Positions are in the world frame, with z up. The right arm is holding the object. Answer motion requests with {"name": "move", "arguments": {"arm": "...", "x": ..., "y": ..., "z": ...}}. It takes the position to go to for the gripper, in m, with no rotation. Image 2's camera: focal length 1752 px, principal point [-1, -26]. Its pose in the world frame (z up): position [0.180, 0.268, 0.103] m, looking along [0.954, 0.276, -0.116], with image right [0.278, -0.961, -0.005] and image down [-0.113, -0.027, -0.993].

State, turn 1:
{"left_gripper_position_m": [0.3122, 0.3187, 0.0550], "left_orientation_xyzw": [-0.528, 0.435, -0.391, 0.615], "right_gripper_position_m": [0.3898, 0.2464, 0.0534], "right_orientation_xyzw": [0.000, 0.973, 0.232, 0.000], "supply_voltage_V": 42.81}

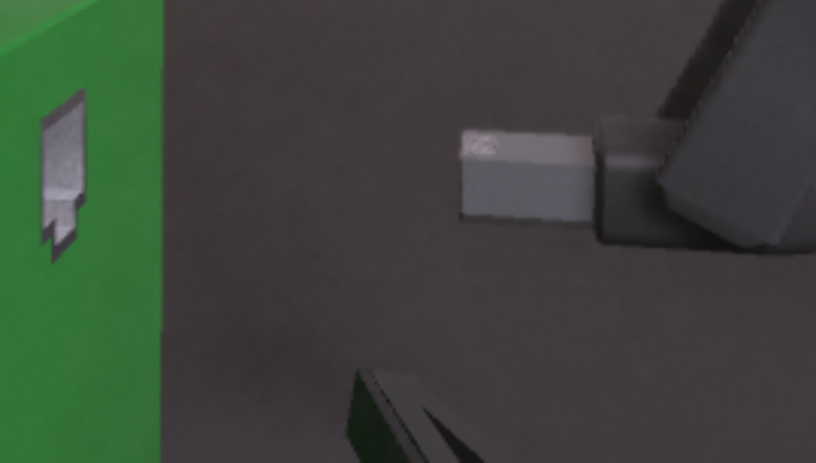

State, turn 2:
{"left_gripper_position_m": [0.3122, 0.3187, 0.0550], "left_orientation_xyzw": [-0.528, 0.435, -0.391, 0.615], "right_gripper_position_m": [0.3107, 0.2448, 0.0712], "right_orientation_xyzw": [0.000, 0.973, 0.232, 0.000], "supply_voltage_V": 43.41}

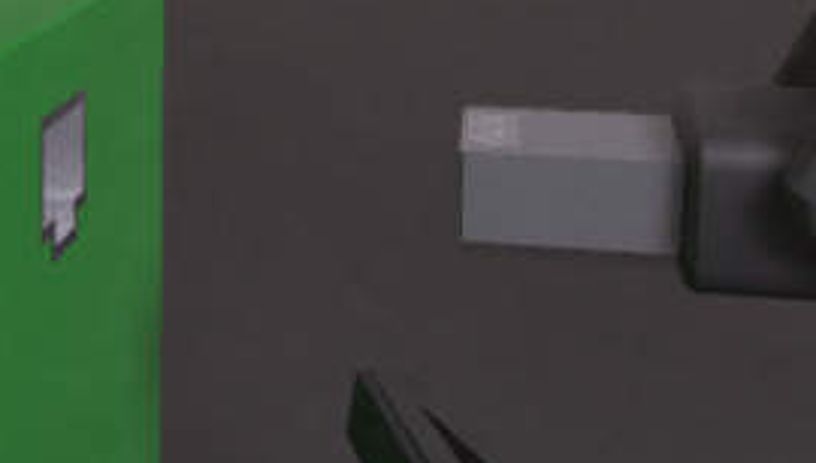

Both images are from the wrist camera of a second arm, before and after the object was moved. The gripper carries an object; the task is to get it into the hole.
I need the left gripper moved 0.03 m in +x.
{"name": "move", "arguments": {"arm": "left", "x": 0.3422, "y": 0.3187, "z": 0.0550}}
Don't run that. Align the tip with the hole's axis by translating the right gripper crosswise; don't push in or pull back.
{"name": "move", "arguments": {"arm": "right", "x": 0.3091, "y": 0.2448, "z": 0.0704}}
